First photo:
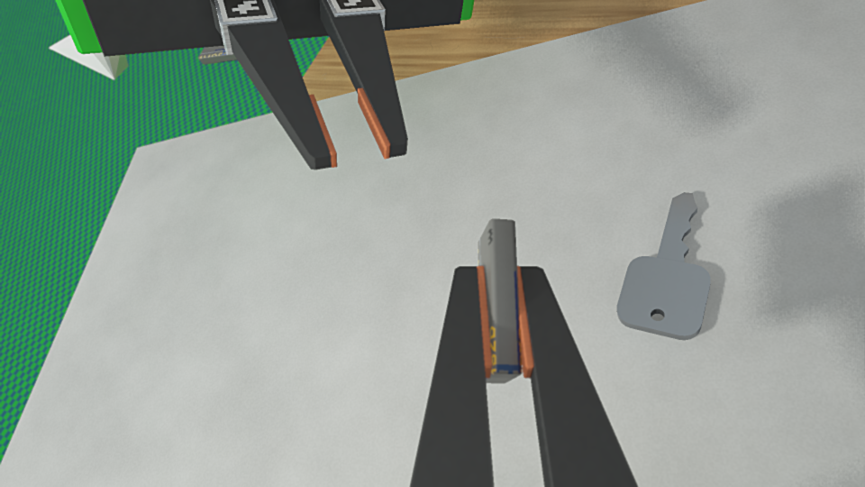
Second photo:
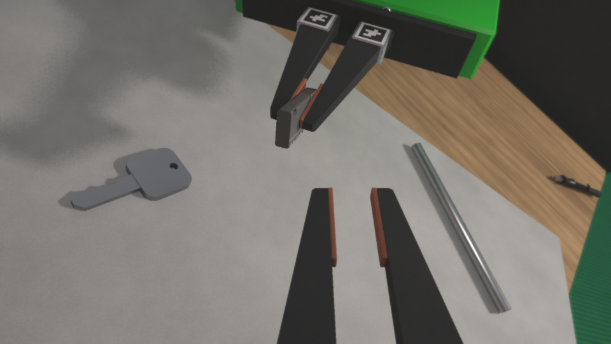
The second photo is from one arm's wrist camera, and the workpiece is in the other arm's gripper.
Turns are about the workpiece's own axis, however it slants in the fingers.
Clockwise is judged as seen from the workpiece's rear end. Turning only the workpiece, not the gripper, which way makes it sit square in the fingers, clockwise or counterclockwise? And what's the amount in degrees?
counterclockwise, 7°
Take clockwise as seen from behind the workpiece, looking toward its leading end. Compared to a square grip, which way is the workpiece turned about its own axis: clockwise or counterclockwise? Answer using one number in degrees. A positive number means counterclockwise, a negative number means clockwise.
-7
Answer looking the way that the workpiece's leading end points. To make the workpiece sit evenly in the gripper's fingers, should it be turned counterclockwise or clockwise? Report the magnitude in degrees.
counterclockwise, 7°
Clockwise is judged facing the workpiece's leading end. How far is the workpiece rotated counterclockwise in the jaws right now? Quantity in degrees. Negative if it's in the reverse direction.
7
